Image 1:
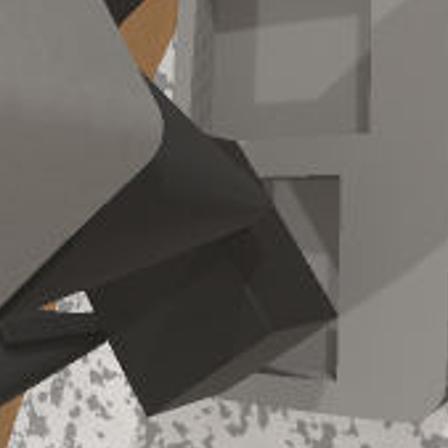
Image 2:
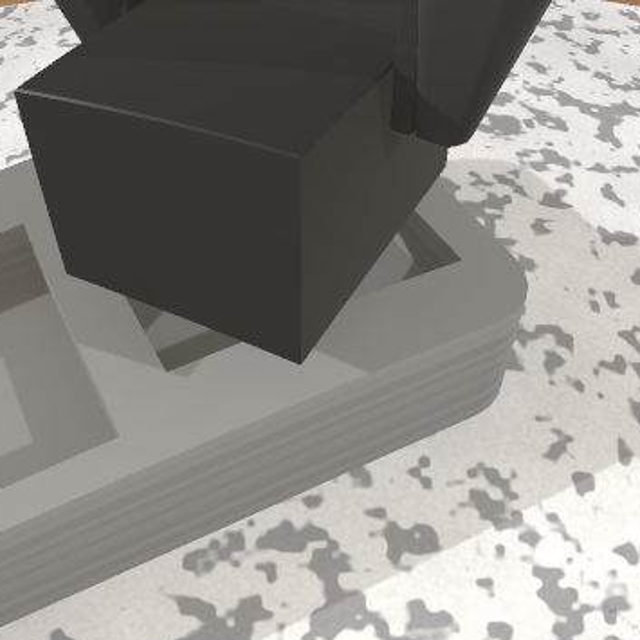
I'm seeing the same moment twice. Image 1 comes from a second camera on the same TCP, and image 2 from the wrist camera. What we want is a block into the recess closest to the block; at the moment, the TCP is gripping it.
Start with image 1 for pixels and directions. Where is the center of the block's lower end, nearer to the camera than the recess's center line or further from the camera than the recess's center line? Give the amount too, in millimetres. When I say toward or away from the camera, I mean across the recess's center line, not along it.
Further, 4.5 mm
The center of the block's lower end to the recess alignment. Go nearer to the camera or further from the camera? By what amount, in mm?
Nearer, 4.5 mm
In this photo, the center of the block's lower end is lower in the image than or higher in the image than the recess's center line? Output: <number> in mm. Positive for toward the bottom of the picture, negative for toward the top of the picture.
-1.9
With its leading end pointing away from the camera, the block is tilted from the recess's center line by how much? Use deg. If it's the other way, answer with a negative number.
0
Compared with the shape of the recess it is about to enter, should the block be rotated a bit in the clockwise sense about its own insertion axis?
Yes
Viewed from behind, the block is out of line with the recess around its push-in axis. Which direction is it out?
Counterclockwise
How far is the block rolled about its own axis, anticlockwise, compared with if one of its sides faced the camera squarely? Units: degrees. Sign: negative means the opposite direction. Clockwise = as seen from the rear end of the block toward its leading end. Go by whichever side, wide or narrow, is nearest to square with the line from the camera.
29
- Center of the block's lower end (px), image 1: (230, 268)
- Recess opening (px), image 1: (269, 276)
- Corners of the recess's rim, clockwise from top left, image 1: (208, 179), (341, 174), (336, 382), (206, 367)
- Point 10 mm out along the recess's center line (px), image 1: (244, 277)
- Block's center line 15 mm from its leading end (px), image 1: (187, 271)
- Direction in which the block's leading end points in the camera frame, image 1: [0.41, -0.01, 0.91]
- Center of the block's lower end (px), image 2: (268, 212)
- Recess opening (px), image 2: (266, 236)
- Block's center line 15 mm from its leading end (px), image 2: (263, 111)
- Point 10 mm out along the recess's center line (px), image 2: (262, 178)
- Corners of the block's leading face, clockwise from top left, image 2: (66, 275), (244, 109), (445, 168), (300, 367)
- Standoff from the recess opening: 8.1 mm
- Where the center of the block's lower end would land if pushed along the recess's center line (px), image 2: (271, 259)
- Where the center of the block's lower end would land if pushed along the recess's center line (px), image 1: (251, 268)
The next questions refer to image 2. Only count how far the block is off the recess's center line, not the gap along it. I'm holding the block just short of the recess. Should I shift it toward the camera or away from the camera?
I should shift it away from the camera.
